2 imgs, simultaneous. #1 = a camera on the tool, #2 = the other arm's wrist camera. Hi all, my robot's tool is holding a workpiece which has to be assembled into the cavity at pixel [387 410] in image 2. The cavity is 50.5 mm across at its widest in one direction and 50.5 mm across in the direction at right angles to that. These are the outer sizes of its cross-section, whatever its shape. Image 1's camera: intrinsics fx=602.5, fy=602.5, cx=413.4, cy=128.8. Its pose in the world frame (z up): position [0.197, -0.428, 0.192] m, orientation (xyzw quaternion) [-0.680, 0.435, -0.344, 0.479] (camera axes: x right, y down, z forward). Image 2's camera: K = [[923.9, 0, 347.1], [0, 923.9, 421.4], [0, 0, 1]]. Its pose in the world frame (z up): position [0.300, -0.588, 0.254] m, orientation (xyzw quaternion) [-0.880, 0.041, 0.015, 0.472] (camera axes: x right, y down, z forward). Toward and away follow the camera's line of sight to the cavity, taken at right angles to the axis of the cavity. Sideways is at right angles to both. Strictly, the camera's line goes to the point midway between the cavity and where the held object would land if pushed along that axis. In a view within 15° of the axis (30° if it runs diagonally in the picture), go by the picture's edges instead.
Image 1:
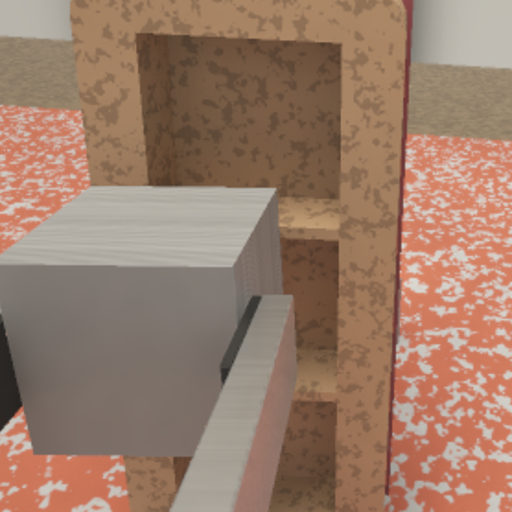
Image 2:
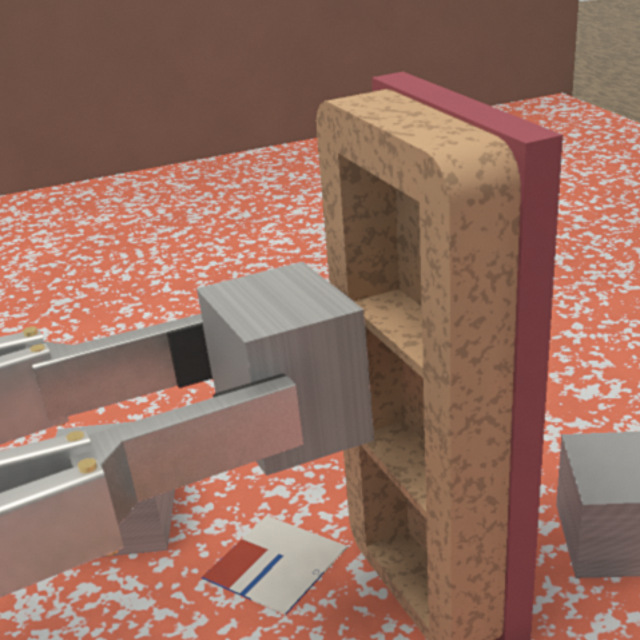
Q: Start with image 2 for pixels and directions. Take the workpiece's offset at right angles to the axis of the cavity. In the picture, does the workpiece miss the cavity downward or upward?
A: It misses upward in the picture.

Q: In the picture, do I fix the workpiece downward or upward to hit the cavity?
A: Fix it downward in the picture.

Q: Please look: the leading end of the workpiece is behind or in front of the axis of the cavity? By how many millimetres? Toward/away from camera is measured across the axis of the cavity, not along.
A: 3 mm in front

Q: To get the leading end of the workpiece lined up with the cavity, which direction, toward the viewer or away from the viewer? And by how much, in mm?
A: 3 mm away

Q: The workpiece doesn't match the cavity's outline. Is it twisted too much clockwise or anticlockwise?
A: anticlockwise

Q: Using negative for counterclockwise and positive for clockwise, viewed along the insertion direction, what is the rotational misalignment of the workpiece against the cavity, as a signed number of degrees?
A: -2°
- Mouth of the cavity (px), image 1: x=249, y=315
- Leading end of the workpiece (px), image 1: x=193, y=268
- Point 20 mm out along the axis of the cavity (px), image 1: x=227, y=363
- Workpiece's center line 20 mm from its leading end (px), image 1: x=161, y=315
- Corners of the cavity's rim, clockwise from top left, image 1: x=152, y=231, x=339, y=240, x=337, y=392, x=166, y=385
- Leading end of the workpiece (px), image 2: x=338, y=349
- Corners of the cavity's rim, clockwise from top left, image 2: x=349, y=311, x=423, y=378, x=426, y=511, x=358, y=435
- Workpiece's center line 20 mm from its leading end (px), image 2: x=280, y=365
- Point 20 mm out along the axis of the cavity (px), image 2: x=332, y=427
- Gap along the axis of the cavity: 11 mm
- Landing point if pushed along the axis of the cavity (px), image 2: x=369, y=339
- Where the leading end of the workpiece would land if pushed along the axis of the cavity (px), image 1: x=208, y=246

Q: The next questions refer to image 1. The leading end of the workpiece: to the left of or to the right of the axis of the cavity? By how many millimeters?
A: 19 mm left

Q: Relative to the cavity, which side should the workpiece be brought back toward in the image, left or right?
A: Right
